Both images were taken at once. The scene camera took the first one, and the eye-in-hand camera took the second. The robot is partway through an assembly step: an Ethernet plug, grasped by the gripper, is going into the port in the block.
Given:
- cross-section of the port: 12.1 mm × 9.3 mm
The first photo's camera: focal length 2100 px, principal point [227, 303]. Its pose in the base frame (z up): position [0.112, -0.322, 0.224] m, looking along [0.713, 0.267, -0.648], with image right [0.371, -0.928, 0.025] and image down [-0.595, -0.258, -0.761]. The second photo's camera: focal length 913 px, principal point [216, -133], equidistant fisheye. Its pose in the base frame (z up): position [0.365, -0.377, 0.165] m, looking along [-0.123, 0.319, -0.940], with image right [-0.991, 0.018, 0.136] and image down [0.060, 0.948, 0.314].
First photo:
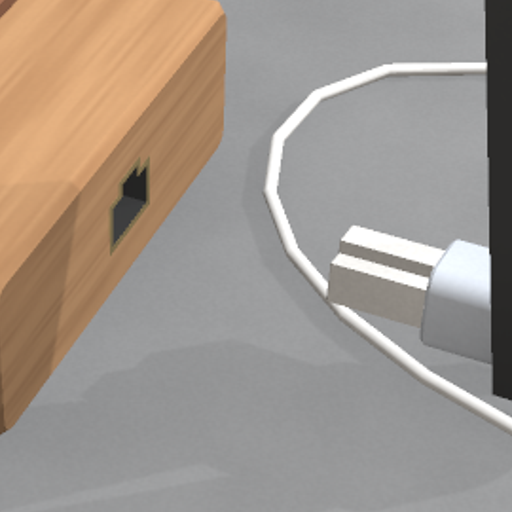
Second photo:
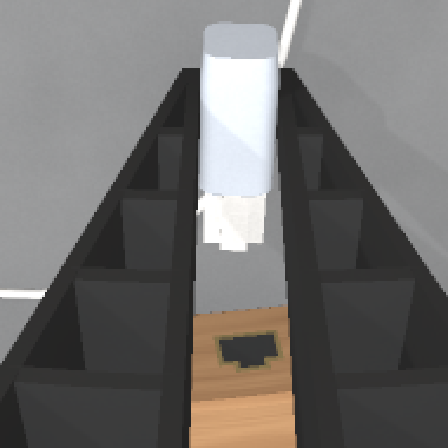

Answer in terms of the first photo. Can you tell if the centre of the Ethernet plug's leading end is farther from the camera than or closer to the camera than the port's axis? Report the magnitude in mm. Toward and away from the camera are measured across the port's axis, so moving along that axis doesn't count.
4 mm farther
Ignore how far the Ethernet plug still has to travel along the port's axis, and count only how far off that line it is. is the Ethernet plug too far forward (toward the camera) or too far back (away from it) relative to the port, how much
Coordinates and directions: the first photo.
too far back, 4 mm
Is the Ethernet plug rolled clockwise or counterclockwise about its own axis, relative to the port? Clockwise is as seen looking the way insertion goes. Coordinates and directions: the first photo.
Clockwise
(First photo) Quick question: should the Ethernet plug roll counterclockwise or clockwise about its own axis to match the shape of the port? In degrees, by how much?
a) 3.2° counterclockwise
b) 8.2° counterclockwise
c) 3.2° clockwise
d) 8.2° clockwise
b
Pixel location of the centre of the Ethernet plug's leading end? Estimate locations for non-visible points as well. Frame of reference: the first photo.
[341, 263]
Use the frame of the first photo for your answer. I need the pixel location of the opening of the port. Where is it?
[129, 205]
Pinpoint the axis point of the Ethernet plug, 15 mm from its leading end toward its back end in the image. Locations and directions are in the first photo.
[437, 291]
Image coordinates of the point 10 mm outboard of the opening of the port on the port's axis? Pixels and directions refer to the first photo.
[190, 222]
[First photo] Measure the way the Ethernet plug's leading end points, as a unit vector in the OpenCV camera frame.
[-0.91, -0.27, 0.30]
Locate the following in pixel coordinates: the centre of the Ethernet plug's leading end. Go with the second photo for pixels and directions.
[233, 233]
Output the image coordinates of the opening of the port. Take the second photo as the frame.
[248, 347]
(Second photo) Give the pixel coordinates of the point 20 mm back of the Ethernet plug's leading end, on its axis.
[236, 155]
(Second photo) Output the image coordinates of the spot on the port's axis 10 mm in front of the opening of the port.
[249, 317]
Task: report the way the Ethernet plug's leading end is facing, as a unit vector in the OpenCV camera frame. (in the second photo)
[-0.02, 0.94, 0.33]
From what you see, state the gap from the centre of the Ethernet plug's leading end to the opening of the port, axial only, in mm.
33
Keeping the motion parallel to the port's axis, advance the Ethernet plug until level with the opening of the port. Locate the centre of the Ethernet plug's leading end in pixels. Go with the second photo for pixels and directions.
[230, 341]
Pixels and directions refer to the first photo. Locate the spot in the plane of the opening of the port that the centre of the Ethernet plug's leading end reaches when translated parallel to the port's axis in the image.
[139, 206]
